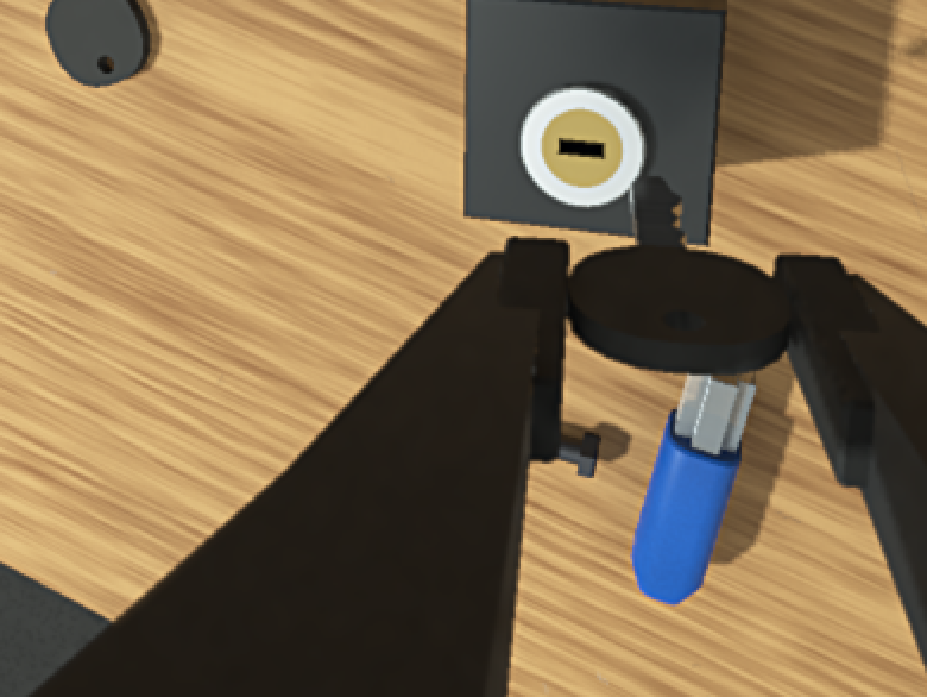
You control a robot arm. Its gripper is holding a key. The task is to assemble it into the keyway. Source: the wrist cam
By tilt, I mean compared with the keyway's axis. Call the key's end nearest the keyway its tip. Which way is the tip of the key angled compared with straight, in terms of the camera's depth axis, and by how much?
Away from the camera, 5°
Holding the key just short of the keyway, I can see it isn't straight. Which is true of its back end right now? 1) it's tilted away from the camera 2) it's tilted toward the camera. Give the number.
2
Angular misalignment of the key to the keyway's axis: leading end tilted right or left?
Left
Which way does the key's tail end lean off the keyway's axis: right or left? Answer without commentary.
Right
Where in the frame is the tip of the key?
[653, 183]
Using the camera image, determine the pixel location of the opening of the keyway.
[581, 148]
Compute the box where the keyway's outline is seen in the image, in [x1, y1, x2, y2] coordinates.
[557, 138, 605, 158]
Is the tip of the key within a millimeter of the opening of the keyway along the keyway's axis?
No
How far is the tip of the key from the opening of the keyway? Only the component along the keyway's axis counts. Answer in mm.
9.6 mm
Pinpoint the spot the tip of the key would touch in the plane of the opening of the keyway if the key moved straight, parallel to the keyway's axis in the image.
[658, 158]
